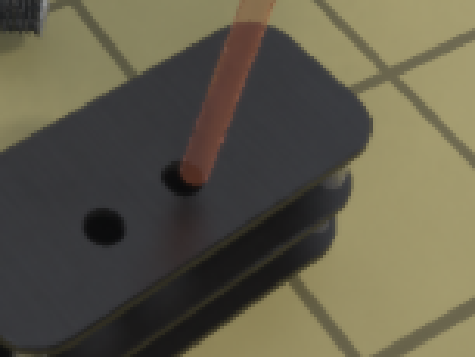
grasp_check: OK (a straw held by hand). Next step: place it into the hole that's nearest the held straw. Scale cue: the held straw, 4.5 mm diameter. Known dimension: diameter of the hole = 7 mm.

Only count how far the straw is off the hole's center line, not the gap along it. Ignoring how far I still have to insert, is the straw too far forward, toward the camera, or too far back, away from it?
It's too far forward.

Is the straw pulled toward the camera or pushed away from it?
pulled

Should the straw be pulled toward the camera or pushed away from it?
pushed

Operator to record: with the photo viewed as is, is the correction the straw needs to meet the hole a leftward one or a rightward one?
Leftward

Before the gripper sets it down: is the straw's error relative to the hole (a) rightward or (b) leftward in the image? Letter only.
a

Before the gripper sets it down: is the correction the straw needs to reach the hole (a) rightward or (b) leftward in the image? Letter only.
b

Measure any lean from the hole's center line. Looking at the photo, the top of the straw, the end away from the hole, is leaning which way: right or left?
right

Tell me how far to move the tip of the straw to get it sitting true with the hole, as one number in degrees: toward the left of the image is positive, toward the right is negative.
-5°

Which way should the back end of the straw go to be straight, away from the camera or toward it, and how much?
Toward the camera, 3 degrees.
